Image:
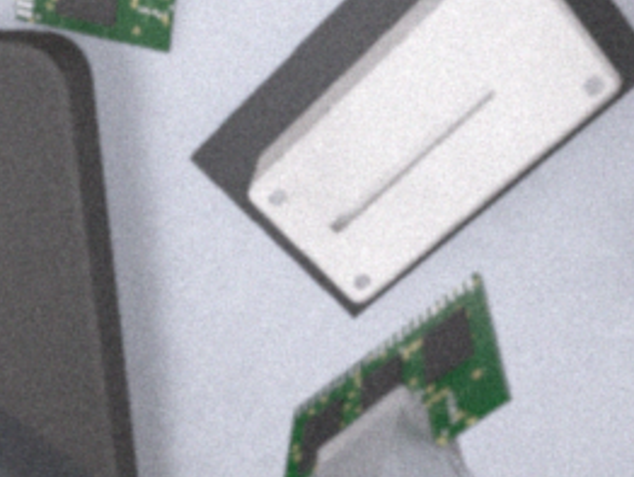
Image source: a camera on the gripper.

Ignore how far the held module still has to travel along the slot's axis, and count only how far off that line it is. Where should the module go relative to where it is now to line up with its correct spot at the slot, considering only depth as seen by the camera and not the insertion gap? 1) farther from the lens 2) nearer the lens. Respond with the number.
2
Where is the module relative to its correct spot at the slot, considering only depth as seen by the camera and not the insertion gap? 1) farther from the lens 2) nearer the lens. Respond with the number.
1
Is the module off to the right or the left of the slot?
It's off to the left.
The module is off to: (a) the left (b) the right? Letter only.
a
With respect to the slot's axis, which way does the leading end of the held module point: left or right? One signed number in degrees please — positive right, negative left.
3
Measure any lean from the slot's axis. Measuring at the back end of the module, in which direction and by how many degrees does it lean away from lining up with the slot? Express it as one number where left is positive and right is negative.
+3°
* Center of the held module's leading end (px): (382, 346)
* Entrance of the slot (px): (410, 162)
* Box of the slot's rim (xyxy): [329, 83, 497, 235]
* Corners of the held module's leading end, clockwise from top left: (295, 407), (475, 271), (480, 277), (301, 412)
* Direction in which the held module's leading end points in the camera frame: [0.06, -0.52, 0.85]
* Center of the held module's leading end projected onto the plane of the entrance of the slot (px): (373, 254)
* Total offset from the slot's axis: 23.4 mm
